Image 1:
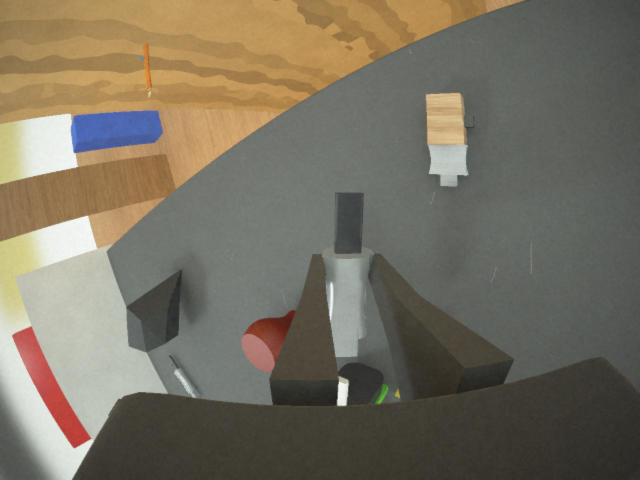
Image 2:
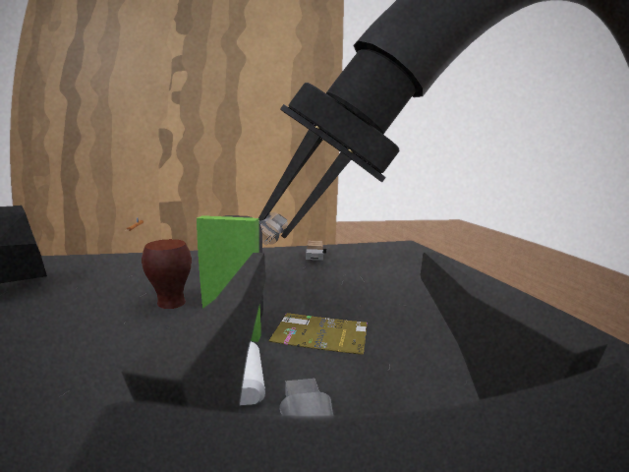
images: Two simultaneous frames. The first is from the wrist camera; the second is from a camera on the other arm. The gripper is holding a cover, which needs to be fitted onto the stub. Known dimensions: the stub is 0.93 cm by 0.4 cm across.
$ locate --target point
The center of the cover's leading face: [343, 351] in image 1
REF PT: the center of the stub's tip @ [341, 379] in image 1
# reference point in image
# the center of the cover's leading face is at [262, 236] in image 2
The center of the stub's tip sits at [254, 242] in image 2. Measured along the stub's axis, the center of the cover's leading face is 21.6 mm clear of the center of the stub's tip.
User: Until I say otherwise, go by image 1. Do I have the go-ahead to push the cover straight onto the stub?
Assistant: No. Roll the cover 34 deg clockwise, as seen from its rear end. Then slide it straight on.

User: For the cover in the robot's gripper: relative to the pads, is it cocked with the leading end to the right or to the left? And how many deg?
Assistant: 0 deg

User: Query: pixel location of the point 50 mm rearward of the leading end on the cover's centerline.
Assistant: [347, 266]

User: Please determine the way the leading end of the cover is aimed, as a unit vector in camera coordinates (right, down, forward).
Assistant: [0.00, 0.95, 0.31]

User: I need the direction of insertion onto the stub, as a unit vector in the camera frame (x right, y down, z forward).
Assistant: [0.00, 0.95, 0.31]

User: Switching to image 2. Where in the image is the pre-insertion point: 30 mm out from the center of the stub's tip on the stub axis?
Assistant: [264, 233]

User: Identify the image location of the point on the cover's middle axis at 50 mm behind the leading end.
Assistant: [275, 224]

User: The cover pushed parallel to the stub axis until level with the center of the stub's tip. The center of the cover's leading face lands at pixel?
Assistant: [254, 243]

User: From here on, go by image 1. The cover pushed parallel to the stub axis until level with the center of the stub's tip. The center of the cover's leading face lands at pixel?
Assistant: [341, 379]
